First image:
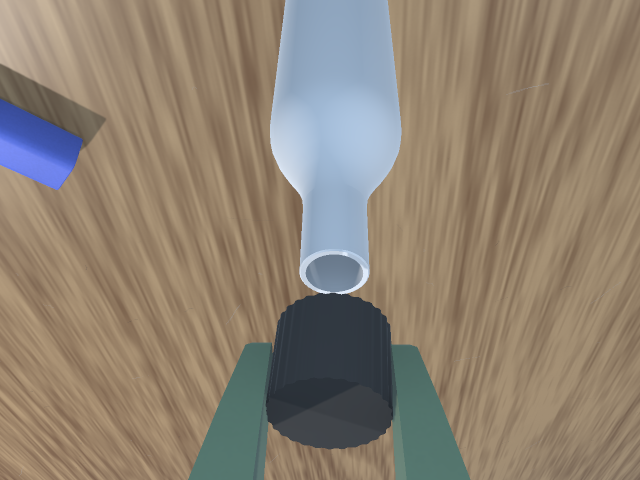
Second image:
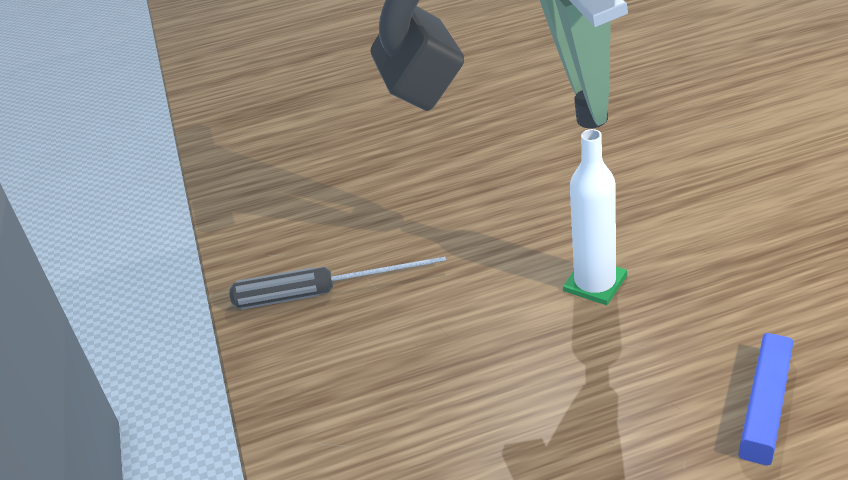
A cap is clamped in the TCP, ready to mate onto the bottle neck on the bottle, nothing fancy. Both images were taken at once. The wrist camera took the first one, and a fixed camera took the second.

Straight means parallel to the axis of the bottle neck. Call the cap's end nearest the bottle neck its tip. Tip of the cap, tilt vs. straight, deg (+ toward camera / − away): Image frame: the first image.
-4°
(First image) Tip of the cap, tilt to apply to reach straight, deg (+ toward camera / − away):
4°
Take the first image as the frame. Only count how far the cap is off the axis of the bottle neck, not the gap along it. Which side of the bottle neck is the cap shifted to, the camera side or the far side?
The far side, 1 mm.
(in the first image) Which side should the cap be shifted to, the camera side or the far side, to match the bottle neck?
The camera side, 1 mm.
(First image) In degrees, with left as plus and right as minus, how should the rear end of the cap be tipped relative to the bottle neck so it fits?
-2°
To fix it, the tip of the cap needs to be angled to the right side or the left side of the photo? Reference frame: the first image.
It needs to be angled to the left side.
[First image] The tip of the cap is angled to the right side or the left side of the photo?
It is angled to the right side.
